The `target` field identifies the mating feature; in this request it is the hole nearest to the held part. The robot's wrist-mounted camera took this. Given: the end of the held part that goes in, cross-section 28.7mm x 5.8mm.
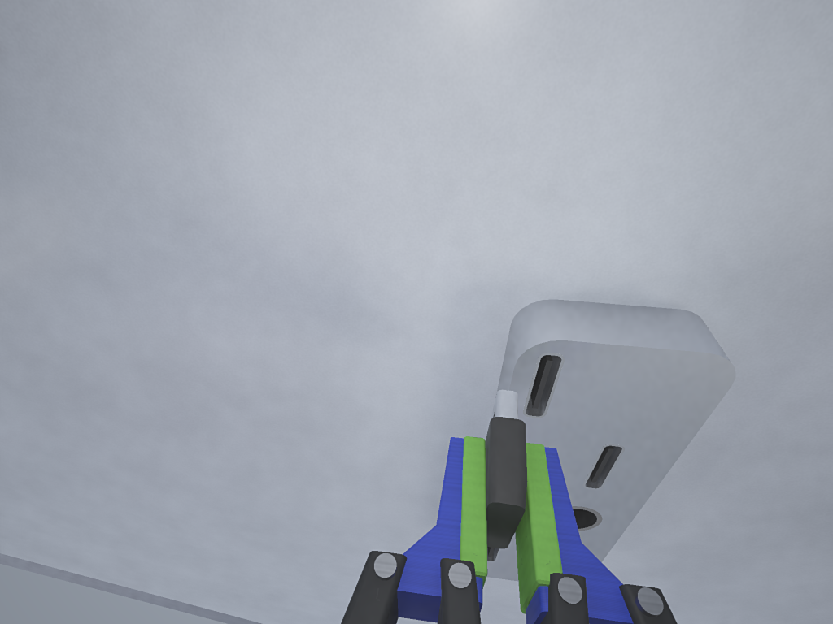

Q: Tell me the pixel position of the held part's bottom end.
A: (500, 417)
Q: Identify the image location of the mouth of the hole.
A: (542, 387)
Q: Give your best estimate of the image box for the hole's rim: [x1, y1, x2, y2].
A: [526, 355, 561, 415]
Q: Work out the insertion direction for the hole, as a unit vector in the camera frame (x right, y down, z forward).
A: [0.12, -0.62, 0.78]
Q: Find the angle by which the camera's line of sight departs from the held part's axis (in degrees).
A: 57
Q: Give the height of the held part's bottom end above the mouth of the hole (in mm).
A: 12.6
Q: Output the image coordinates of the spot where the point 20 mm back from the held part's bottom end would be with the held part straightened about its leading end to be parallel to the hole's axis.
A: (504, 479)
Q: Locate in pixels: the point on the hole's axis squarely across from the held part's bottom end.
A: (547, 419)
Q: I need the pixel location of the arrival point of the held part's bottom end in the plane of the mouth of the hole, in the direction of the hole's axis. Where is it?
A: (499, 386)
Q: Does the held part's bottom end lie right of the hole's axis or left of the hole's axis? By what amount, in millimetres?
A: 13.5 mm left
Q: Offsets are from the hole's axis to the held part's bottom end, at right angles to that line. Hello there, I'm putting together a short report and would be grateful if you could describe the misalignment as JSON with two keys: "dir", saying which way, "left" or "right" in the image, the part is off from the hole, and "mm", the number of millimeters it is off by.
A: {"dir": "left", "mm": 13.5}
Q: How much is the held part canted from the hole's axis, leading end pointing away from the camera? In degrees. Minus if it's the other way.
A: -4
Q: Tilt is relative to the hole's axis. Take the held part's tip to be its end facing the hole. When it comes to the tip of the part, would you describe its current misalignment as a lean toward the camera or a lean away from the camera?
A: Toward
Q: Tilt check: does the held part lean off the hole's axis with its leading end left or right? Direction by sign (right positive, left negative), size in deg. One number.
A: 4
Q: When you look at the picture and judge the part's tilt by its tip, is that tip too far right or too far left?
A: The tip is too far right.
